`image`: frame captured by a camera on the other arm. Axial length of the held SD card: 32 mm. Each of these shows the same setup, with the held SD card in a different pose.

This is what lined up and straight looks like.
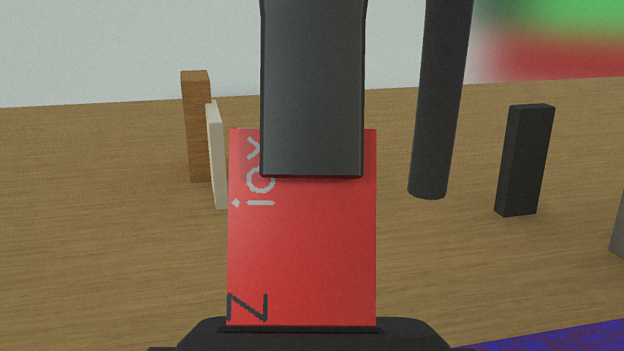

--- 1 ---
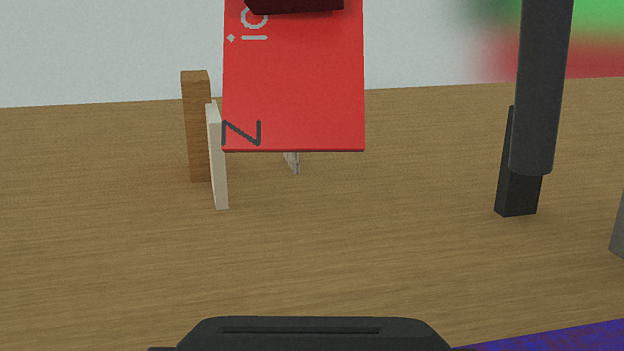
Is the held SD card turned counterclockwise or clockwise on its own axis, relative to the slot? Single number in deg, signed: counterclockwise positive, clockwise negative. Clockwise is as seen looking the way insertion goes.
-1.7

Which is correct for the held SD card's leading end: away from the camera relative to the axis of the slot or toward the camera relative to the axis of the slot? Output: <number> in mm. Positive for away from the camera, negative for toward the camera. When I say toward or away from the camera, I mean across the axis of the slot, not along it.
2

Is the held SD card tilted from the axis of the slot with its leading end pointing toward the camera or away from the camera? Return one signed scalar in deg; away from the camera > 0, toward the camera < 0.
-5.2
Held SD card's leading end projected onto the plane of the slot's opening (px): (291, 327)
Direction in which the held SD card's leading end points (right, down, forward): [0.00, 0.99, -0.14]
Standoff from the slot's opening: 29 mm

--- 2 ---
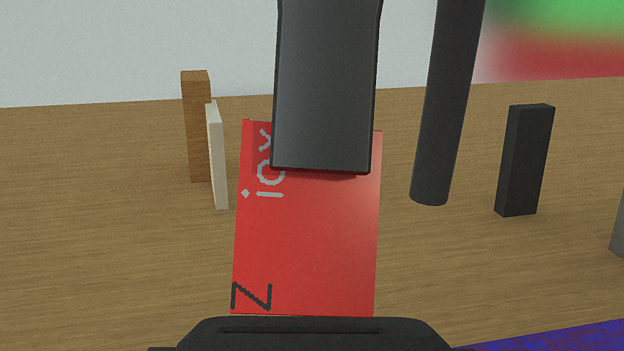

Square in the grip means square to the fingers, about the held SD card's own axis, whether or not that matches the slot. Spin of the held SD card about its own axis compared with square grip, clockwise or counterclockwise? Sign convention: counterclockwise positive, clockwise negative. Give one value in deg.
8.0

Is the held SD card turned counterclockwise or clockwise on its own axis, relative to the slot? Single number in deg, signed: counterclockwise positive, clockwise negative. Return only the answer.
8.0

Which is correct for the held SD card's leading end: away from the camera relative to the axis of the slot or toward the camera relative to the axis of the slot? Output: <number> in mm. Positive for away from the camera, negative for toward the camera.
3

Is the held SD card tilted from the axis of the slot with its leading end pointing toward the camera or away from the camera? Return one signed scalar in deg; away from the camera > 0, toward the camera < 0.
-0.1
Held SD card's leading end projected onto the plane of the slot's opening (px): (302, 326)
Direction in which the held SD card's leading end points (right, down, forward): [-0.06, 1.00, -0.05]
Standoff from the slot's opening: 2 mm

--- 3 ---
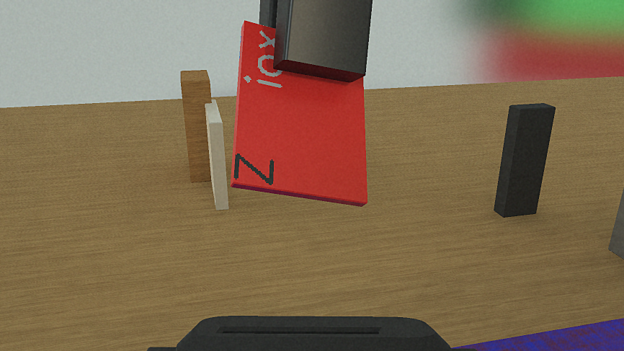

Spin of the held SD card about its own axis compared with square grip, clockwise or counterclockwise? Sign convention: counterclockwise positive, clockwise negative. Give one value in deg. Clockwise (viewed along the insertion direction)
-1.2

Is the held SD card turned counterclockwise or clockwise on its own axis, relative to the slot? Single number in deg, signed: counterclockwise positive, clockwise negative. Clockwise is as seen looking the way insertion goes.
21.2

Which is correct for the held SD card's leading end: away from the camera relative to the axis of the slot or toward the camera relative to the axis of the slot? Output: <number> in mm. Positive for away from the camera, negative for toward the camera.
2

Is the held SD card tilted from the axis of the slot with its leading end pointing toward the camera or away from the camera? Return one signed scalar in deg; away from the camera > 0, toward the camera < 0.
-18.4
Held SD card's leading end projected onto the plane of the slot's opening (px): (300, 327)
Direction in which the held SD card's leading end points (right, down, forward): [-0.01, 0.93, -0.36]
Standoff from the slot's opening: 22 mm

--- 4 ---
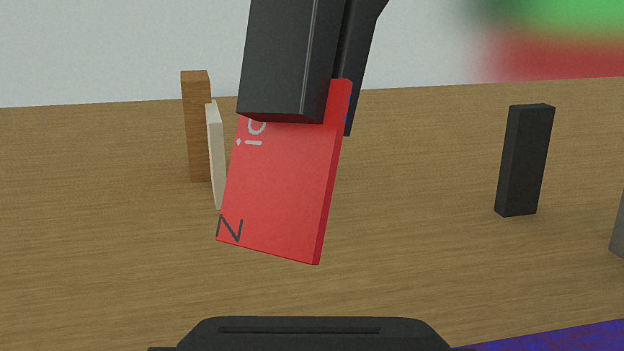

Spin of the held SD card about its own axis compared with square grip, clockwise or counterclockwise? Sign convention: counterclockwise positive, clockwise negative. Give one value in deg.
0.0

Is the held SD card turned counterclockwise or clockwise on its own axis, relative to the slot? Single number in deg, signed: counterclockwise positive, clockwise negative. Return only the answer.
-37.9

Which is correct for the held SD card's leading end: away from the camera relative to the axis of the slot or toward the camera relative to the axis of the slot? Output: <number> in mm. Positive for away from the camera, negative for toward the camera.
10
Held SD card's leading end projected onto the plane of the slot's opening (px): (262, 318)
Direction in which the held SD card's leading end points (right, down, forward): [-0.19, 0.98, -0.05]
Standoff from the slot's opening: 12 mm

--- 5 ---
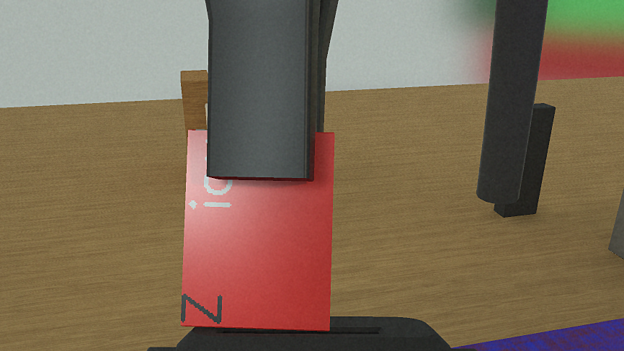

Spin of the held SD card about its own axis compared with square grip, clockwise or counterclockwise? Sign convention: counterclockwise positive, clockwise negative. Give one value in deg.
6.1

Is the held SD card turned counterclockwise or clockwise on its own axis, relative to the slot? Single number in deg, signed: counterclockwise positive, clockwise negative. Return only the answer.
-2.8

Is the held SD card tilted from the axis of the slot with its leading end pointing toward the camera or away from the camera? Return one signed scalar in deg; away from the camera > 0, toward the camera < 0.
0.1
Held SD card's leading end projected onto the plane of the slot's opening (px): (255, 329)
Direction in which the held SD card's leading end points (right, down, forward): [-0.03, 1.00, -0.05]
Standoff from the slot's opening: 0 mm

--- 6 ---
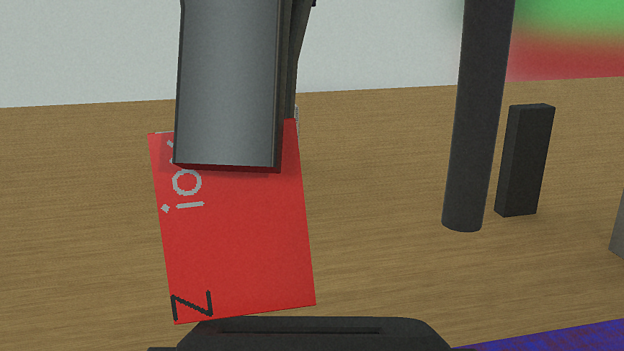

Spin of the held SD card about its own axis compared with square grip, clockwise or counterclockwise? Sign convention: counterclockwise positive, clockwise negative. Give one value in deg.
8.6

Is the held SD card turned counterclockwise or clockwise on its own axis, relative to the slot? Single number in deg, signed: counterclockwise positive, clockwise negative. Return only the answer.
4.3

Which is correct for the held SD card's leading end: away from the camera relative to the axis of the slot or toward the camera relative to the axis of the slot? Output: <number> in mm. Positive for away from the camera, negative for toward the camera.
5

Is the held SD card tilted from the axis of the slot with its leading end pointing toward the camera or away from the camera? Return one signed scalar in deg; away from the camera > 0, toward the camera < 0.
8.2
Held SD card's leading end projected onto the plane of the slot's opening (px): (246, 324)
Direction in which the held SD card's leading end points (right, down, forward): [0.11, 0.99, 0.10]
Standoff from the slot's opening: 2 mm

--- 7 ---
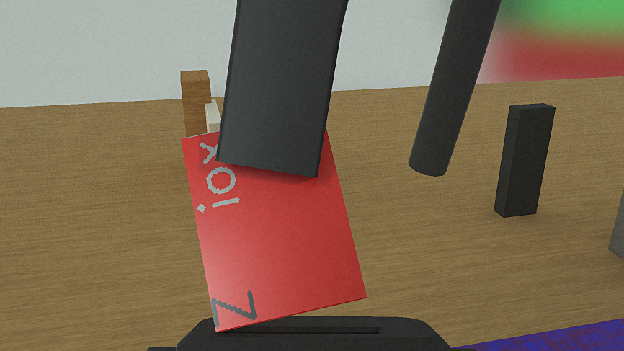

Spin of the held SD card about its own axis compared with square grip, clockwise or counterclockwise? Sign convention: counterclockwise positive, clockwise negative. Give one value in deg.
2.7

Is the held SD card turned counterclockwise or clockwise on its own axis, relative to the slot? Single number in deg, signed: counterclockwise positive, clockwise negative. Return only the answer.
0.0

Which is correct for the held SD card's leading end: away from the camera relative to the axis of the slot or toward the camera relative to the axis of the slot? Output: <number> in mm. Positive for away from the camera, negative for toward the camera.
-3

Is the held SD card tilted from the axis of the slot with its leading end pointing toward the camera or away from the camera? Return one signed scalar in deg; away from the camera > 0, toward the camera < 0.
-8.7
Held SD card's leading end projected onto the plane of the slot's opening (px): (292, 334)
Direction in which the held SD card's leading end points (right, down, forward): [0.22, 0.96, -0.19]
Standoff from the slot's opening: 3 mm
